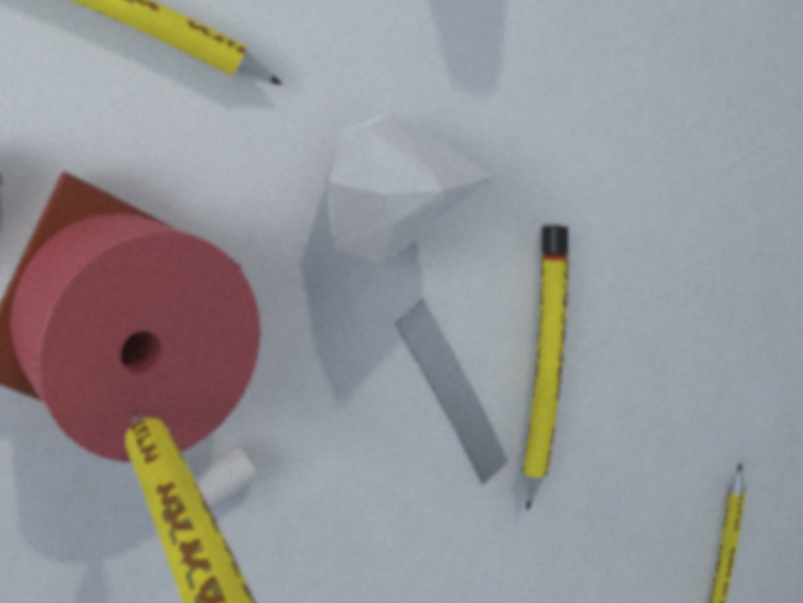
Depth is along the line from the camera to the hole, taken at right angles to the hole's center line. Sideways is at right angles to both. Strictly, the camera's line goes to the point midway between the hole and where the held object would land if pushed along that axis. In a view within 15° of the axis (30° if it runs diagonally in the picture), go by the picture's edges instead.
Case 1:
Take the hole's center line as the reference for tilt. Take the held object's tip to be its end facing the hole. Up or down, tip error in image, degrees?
Up 7.0°

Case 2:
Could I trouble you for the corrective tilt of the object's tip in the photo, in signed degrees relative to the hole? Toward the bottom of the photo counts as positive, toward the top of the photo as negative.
+7.0°

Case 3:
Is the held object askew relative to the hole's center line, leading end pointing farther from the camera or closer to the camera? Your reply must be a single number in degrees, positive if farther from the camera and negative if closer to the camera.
7.4

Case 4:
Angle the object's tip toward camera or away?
toward

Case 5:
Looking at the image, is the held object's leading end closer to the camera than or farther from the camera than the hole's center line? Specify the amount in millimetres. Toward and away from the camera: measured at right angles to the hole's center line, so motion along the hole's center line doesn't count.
farther, 13 mm
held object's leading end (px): (136, 413)
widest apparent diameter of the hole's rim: 45 px
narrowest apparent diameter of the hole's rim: 39 px
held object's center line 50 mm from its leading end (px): (174, 498)
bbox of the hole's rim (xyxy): [120, 330, 161, 373]
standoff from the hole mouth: 2 mm
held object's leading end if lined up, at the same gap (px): (143, 354)
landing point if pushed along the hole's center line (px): (134, 411)
